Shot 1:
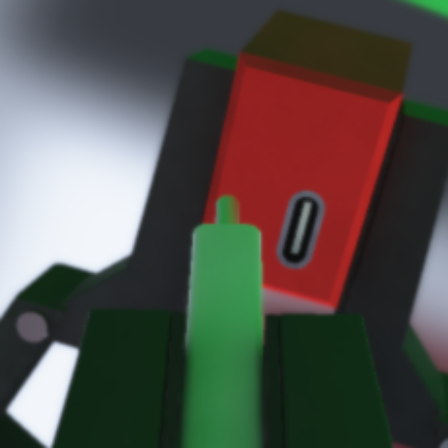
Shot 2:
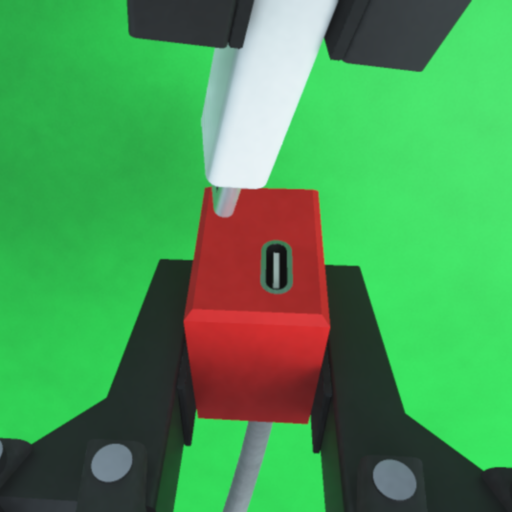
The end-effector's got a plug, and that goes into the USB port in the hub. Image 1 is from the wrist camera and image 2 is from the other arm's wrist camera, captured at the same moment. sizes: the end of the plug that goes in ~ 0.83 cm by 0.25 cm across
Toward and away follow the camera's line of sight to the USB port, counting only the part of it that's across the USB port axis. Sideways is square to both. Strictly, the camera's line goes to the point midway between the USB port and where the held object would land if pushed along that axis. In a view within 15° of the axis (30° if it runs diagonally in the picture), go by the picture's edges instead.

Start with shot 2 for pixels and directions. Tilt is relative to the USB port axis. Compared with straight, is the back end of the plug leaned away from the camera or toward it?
Toward the camera

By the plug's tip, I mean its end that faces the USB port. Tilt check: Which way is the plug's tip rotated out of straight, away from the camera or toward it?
The tip is rotated 12° away from the camera.

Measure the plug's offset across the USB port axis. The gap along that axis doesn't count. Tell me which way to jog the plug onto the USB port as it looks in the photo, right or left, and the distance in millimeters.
Right, 7.4 millimeters

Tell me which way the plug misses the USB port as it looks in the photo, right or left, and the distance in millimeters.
Left, 7.4 millimeters

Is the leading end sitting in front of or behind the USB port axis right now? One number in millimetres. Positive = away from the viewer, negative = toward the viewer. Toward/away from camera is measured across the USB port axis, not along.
2.7

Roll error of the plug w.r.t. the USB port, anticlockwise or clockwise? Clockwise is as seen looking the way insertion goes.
anticlockwise

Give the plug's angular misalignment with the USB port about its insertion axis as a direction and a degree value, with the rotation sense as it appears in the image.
anticlockwise 10 deg
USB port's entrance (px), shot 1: (300, 230)
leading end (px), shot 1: (227, 226)
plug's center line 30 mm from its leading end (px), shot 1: (222, 420)
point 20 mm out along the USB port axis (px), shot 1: (274, 300)
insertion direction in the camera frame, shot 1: [0.24, -0.48, 0.84]
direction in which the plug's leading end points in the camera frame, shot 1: [0.05, -0.68, 0.73]
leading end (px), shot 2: (221, 191)
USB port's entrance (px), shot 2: (276, 265)
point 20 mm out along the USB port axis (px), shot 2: (286, 139)
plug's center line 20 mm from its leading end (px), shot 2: (260, 53)
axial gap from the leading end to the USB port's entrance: 10.6 mm
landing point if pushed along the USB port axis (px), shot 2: (223, 251)
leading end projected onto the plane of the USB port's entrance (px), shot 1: (244, 194)

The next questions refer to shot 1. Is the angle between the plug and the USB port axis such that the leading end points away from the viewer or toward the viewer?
toward

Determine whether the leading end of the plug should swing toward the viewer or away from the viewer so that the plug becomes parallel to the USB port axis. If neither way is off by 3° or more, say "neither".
away
